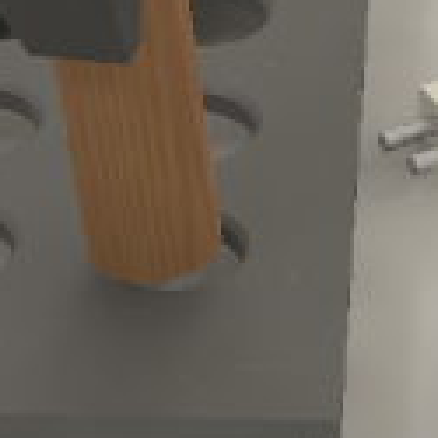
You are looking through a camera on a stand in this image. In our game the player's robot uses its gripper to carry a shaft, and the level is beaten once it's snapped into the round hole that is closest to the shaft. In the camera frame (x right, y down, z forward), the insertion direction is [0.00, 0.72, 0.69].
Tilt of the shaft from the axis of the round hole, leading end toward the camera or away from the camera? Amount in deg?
Away, 2.8 degrees

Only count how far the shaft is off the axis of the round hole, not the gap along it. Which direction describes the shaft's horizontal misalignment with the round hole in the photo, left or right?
Left

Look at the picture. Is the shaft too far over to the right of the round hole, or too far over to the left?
left

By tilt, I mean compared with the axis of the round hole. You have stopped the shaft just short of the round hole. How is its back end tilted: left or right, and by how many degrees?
Left, 5.5°

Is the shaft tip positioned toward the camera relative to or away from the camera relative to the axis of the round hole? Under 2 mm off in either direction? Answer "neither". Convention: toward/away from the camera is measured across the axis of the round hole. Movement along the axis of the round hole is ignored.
Toward
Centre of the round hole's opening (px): [171, 245]
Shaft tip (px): [153, 241]
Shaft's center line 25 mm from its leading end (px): [130, 95]
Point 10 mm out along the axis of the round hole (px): [169, 186]
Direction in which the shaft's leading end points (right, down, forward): [0.09, 0.68, 0.72]
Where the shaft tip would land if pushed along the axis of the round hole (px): [154, 262]
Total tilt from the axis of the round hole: 6.2 degrees
